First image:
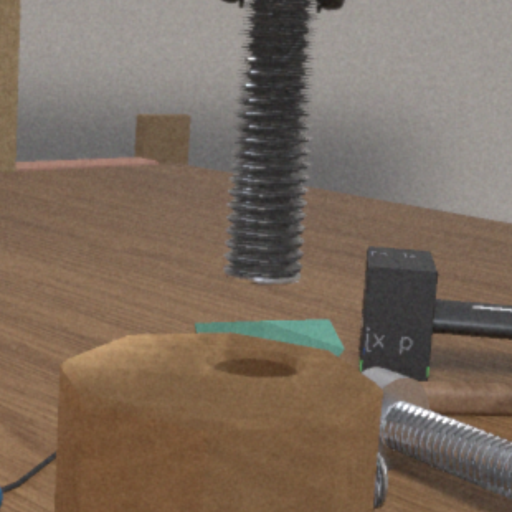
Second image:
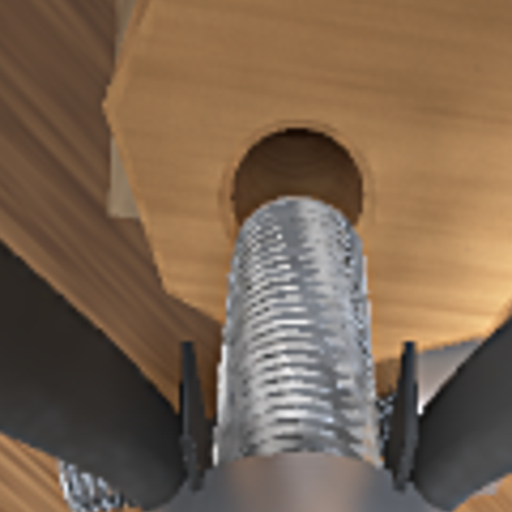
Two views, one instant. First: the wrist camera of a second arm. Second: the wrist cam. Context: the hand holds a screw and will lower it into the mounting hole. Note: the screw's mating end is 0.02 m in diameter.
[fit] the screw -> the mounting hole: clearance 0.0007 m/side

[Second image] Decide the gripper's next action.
It's lined up and straight, so guide it straight in.

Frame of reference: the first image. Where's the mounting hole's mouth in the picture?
(256, 362)

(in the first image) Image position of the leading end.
(262, 277)

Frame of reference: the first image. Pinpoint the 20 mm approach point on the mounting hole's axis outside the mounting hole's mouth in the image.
(261, 285)

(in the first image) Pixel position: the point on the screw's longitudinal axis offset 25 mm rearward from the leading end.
(269, 177)

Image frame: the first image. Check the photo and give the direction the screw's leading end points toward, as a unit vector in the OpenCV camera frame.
[-0.07, 0.98, 0.18]

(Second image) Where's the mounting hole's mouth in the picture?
(297, 202)

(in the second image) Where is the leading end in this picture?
(297, 260)

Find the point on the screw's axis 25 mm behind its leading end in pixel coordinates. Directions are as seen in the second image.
(297, 339)

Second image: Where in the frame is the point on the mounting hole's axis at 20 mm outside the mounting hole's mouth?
(297, 255)

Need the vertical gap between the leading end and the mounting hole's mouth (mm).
22.0

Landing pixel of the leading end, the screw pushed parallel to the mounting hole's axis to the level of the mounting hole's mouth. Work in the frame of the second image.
(297, 202)

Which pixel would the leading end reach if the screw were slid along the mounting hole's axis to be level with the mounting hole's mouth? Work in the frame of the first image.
(256, 362)

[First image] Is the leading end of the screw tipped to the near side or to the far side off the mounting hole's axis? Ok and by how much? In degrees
0°

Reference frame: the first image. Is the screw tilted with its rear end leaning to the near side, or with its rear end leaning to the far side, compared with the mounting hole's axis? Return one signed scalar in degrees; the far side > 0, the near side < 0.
0
